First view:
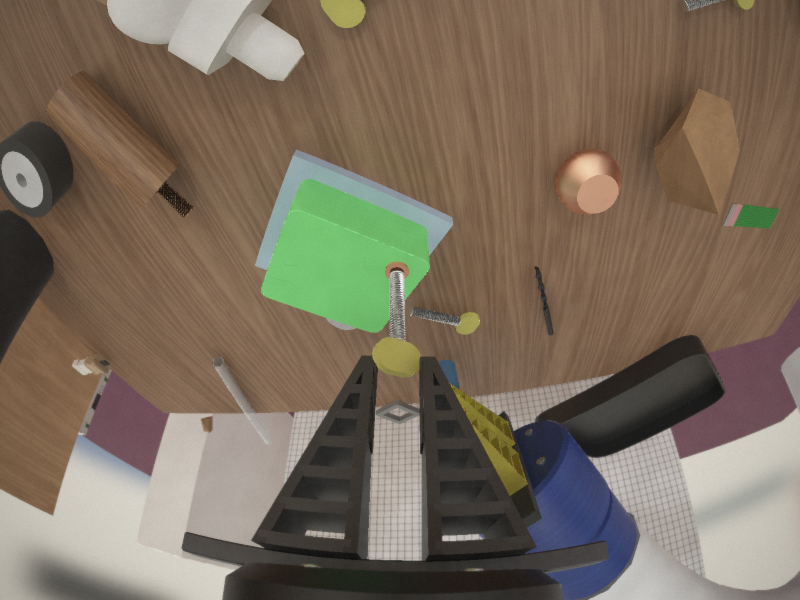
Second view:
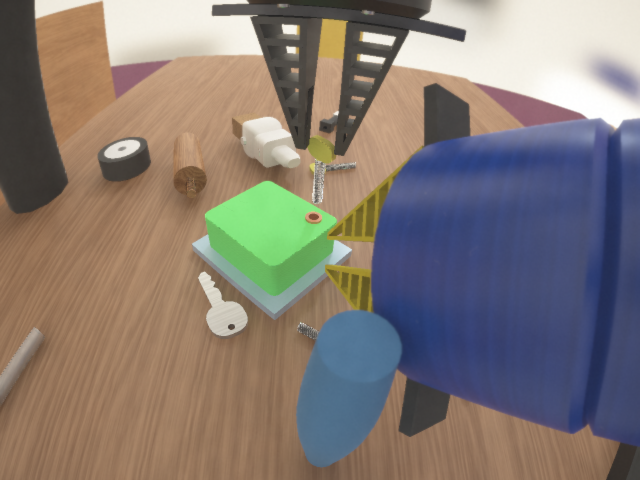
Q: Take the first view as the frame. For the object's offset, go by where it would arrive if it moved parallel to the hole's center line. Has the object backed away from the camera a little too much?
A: No

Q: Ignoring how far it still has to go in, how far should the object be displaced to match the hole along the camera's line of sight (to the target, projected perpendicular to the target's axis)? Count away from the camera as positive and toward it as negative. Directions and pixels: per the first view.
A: +5.9 mm

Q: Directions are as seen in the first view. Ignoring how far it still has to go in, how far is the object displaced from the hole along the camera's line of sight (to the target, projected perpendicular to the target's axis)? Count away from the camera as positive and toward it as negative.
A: -5.9 mm

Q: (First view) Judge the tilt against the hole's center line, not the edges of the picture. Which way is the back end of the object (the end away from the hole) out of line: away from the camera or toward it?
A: Away from the camera

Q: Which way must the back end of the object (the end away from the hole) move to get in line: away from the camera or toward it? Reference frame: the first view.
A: Toward it

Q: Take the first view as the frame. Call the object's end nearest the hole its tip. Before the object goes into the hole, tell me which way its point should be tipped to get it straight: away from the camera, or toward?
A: Away
